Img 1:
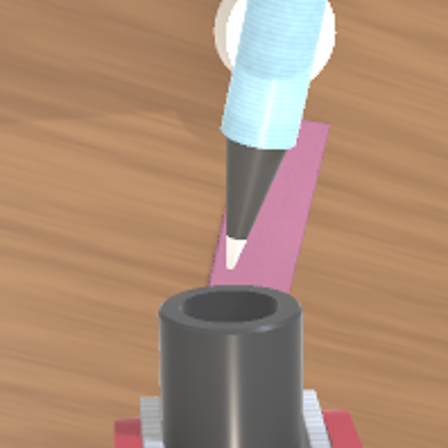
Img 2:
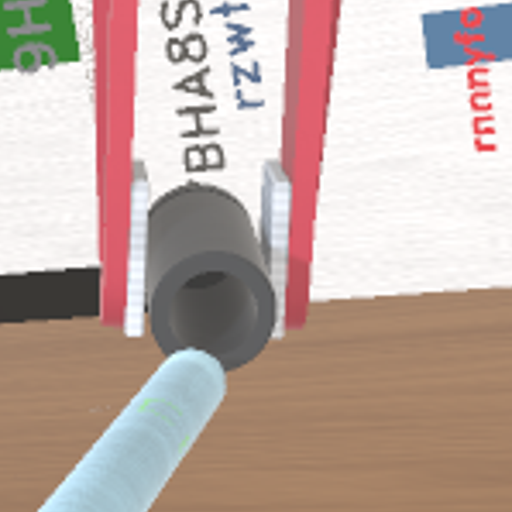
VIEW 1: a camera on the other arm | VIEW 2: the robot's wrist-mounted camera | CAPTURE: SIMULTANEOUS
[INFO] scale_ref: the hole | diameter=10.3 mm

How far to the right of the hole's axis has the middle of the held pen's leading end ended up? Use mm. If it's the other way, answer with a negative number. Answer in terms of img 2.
-1.6

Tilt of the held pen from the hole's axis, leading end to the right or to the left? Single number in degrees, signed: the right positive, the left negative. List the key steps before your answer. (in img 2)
Leading end at [209, 359]
50 mm back along its center line: [140, 451]
If it were straight, that would be at [241, 507]
The difference has a component of 86.0 px to the left
At about 10.23 px/mm, that's 86.0 / 10.23 = 8.4 mm
Its back end leans asin(8.4 / 50) = 10° that way, so its leading end points to the right
Final answer: 10

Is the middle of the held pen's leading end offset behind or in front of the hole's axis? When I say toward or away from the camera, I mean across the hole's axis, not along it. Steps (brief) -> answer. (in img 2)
Img 2: leading end at [209, 359], hole at [213, 313]
Img 1: leading end at [229, 267], hole at [230, 306]
Let g be the gap along the axis, d the offset away from img 2's camera, and s the offset to the right in img 2
s ≈ -1.6 mm
In img 2 it looks 5.1 mm out along the axis: 0.28 g + 0.96 d + 0.01 s = 5.1
In img 1 it looks 4.0 mm out along the axis: 0.95 g + 0.31 d - 0.11 s = 4.0
Solving: g = 2.5 mm, d = 4.6 mm
Final answer: behind

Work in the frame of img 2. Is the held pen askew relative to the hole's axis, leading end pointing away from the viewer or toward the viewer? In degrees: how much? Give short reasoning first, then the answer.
Leading end at [209, 359]
50 mm back along its center line: [140, 451]
If it were straight, that would be at [241, 507]
The difference has a component of 73.0 px toward the viewer
At about 9.51 px/mm, that's 73.0 / 9.51 = 7.7 mm
Its back end leans asin(7.7 / 50) = 9° that way, so its leading end points away from the viewer
Final answer: 9° away
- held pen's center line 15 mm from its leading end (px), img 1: [258, 132]
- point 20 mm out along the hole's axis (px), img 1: [227, 113]
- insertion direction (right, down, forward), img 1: [0.04, 0.93, 0.37]
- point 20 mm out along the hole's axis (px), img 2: [225, 364]
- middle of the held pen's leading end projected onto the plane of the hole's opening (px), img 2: [207, 353]
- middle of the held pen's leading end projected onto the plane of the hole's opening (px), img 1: [230, 291]

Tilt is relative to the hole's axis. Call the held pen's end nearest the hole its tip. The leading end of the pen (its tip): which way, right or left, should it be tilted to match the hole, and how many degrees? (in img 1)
Right, 12°

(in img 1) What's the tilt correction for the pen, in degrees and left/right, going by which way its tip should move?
12° right
